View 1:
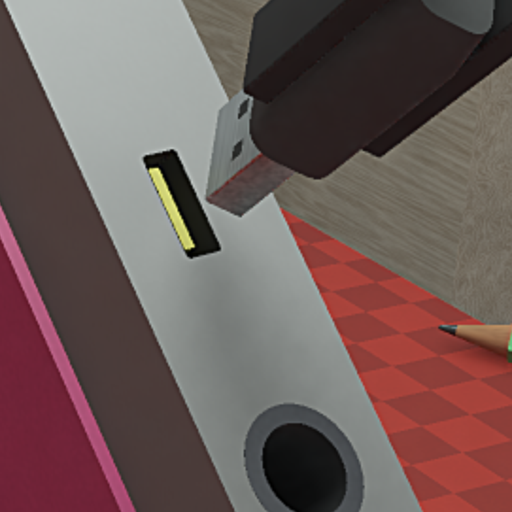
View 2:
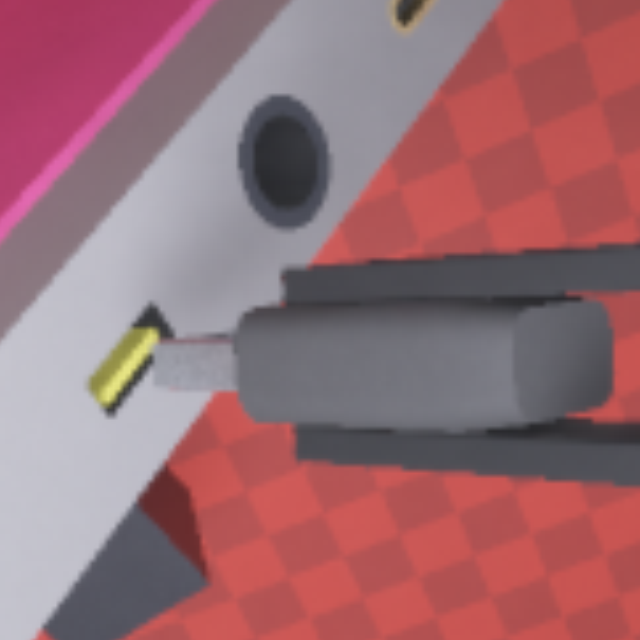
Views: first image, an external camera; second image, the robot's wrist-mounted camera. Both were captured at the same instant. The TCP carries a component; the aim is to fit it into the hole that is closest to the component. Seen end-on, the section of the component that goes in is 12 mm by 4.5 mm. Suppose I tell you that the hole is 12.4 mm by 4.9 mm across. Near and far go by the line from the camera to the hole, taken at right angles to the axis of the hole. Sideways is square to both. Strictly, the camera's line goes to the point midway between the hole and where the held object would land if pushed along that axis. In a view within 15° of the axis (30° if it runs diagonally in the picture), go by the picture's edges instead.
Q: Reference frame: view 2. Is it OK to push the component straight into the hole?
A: Not yet. Twist the component 37° counterclockwise, as seen from its back end. Then guide it straight in.
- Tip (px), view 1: [228, 163]
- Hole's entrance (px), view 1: [181, 203]
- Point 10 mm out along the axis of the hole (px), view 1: [232, 161]
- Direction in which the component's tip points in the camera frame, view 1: [-0.44, 0.39, 0.81]
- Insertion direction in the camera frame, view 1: [-0.44, 0.38, 0.81]
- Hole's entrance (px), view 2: [131, 359]
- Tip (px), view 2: [197, 359]
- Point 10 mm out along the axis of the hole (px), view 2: [202, 359]
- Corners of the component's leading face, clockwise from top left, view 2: [149, 341], [240, 329], [244, 375], [153, 390]
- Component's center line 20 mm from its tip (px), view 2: [365, 359]
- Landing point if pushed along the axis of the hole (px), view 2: [131, 359]
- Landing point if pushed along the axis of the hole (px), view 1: [181, 203]
